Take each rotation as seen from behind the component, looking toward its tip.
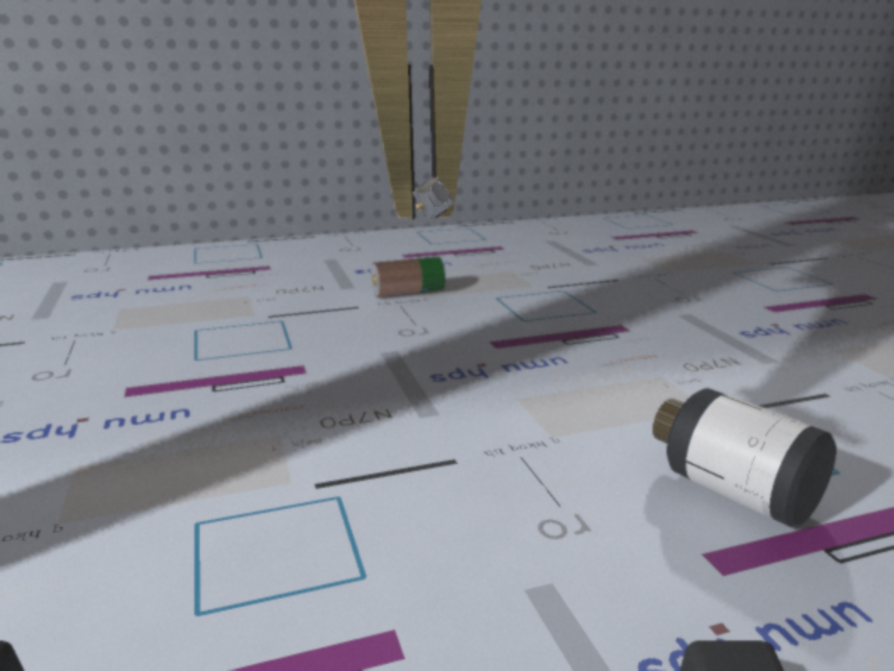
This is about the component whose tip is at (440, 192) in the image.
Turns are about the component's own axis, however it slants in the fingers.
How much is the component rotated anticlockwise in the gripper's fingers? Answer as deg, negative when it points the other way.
-32
